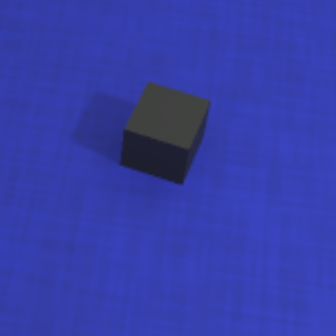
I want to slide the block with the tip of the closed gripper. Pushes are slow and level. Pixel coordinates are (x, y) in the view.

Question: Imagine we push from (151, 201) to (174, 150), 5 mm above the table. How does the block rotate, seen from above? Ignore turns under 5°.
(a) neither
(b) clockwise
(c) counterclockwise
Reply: c
